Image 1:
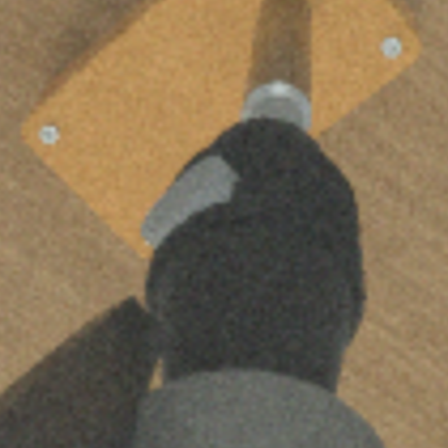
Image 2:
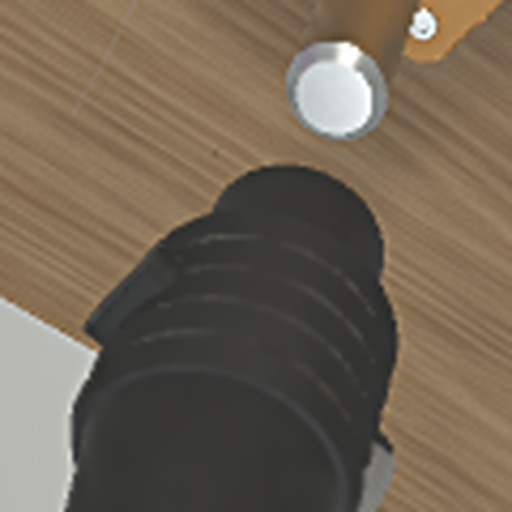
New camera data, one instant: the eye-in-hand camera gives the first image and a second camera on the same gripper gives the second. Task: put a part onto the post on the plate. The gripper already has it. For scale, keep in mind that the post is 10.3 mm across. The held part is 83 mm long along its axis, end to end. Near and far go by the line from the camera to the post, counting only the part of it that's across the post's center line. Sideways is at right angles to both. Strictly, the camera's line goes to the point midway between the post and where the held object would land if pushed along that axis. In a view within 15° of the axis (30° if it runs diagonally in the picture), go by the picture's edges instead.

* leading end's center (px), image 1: [264, 176]
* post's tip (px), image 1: [276, 119]
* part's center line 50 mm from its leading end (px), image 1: [247, 408]
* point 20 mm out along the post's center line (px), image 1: [272, 174]
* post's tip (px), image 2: [334, 98]
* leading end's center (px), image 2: [296, 245]
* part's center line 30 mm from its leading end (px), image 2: [219, 455]
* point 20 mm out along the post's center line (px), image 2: [295, 197]
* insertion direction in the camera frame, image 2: [0.12, -0.68, 0.72]
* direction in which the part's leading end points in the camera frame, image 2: [0.12, -0.68, 0.72]
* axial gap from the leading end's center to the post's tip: 25.0 mm
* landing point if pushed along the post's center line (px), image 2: [344, 115]
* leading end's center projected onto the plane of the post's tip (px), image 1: [270, 107]
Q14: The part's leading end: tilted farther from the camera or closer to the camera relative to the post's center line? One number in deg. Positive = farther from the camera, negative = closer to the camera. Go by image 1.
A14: 0
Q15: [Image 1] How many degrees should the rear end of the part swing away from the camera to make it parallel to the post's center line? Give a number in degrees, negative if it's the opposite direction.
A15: 0
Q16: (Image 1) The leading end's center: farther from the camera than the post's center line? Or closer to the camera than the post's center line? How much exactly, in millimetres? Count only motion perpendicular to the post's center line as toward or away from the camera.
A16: closer, 1.8 mm
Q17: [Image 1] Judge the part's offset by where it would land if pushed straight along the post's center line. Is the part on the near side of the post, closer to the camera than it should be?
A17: Yes
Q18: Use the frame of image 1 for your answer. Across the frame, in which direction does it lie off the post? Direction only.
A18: left
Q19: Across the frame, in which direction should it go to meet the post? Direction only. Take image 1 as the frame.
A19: right
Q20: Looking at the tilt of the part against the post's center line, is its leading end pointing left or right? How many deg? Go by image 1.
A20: 0°
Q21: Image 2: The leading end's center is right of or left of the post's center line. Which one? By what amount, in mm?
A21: right, 1.6 mm
